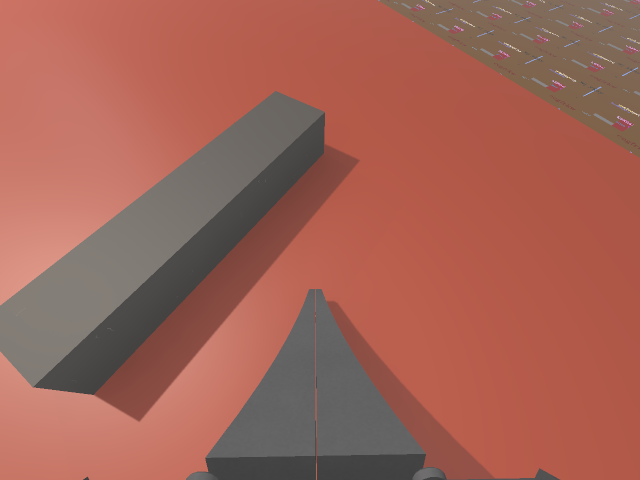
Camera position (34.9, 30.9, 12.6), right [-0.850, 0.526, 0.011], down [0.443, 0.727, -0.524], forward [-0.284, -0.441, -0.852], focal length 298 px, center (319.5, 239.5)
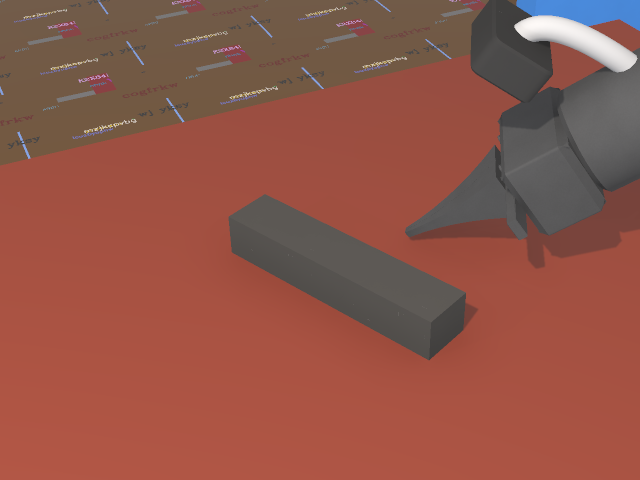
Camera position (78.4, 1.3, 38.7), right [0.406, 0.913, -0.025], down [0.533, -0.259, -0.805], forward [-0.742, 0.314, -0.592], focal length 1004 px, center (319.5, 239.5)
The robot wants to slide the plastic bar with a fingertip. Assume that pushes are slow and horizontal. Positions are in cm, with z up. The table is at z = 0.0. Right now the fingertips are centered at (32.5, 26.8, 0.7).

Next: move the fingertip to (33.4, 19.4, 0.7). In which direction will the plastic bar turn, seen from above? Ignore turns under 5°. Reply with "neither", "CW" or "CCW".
CCW
